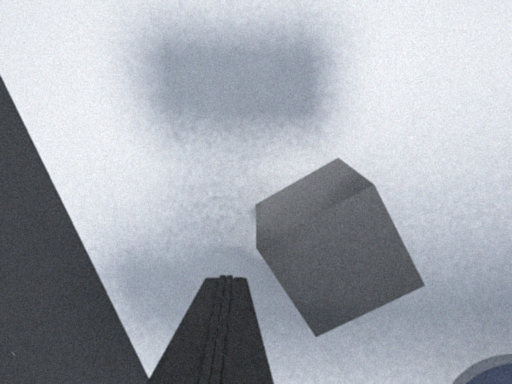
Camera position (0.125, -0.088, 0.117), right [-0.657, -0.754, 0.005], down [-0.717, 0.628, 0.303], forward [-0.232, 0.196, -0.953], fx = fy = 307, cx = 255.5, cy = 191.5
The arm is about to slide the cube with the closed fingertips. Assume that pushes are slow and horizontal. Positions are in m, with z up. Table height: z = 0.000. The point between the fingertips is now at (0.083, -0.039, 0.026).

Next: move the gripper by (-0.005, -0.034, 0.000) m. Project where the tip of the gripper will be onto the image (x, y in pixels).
(312, 239)

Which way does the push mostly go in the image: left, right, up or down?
right

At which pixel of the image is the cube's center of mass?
(328, 239)

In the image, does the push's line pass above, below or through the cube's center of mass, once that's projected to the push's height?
Above it

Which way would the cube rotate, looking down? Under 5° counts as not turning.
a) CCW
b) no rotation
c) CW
c
